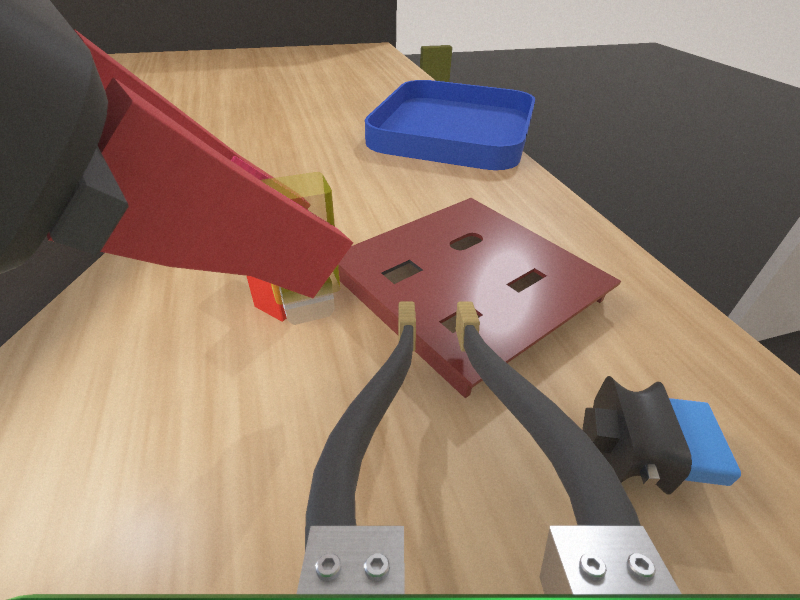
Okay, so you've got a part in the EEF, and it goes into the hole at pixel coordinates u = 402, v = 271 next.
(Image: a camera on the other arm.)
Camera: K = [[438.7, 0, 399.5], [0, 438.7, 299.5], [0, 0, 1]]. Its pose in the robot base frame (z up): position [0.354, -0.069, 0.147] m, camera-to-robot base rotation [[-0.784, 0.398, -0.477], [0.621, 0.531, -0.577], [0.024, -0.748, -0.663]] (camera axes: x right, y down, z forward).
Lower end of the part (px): [309, 313]
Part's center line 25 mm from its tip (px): [301, 261]
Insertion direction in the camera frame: [-0.02, 0.75, 0.66]
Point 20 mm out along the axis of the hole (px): [403, 237]
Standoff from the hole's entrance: 15.0 mm
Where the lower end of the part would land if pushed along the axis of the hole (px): [313, 340]
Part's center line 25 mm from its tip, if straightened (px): [301, 261]

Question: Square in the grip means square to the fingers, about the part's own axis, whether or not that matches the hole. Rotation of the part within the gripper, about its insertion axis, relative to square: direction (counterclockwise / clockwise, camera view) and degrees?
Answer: clockwise, 14°

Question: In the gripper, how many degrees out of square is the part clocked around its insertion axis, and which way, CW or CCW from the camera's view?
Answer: 14° CW

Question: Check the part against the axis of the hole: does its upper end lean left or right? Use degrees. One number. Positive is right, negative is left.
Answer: 0

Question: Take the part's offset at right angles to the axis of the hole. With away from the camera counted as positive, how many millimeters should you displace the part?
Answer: 43.6 mm

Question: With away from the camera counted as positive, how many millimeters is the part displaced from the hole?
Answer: -43.6 mm

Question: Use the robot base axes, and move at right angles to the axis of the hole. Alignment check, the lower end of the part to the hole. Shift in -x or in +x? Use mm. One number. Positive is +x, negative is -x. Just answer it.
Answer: -57.9

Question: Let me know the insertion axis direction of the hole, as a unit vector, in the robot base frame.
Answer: [0.00, 0.00, -1.00]

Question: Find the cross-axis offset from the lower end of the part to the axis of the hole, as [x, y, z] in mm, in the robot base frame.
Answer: [-57.9, -14.5, 0.0]

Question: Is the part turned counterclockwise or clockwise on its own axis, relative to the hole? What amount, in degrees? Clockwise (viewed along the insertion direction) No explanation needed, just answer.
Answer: 17° clockwise

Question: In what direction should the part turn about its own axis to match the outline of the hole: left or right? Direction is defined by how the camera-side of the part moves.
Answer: Right

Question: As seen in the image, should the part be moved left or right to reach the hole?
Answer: Right

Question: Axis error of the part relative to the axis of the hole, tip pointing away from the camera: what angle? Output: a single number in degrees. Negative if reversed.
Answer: 0

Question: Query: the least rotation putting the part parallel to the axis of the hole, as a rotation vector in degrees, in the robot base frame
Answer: [0, 0, 0]
